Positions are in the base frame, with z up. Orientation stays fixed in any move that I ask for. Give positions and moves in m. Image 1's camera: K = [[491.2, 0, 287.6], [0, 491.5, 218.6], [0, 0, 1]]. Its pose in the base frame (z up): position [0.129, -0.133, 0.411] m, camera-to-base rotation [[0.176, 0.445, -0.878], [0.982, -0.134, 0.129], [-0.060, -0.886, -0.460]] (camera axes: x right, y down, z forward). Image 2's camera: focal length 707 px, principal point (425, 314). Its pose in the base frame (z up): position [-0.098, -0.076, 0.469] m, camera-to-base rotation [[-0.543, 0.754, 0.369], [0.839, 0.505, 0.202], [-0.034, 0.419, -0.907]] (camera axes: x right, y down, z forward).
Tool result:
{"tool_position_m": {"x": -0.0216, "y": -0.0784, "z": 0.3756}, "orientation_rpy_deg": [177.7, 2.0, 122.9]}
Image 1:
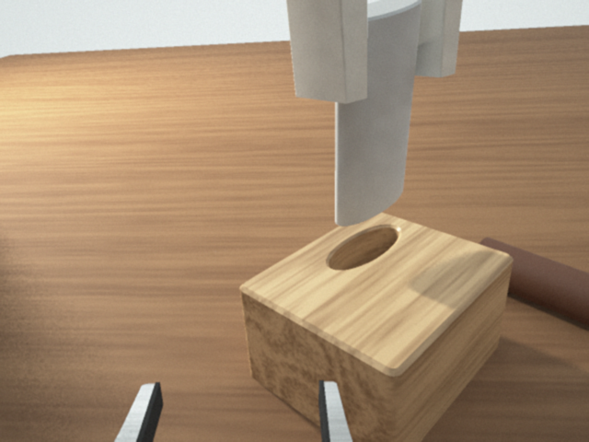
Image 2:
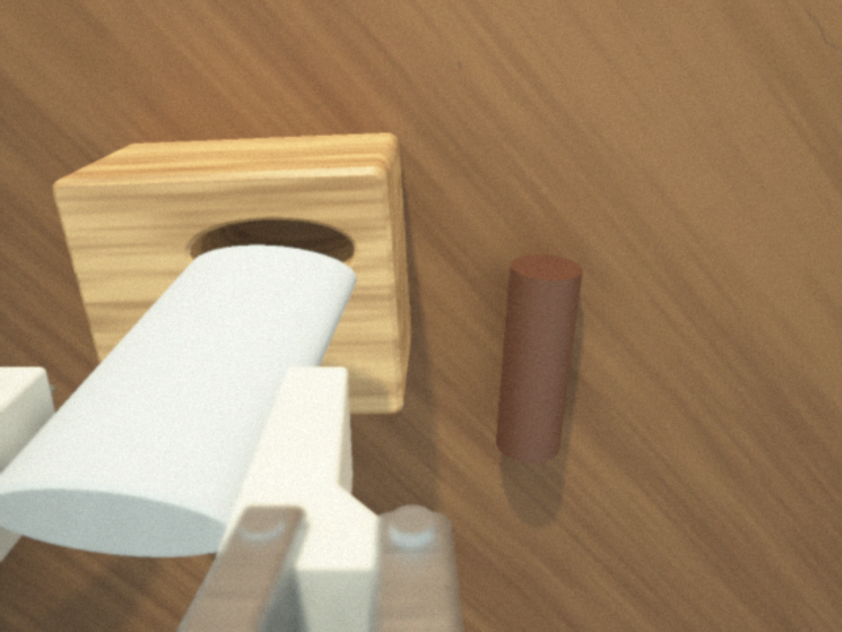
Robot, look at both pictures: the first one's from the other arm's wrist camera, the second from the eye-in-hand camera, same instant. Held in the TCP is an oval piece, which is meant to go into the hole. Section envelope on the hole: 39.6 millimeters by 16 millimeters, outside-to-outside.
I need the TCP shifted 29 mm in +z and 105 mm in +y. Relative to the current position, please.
{"x": 0.0000, "y": 0.1050, "z": 0.0290}

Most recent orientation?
[177.7, 2.0, 122.9]

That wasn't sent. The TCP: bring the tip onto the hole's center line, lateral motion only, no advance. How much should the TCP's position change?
{"x": 0.0034, "y": -0.0029, "z": 0.0000}
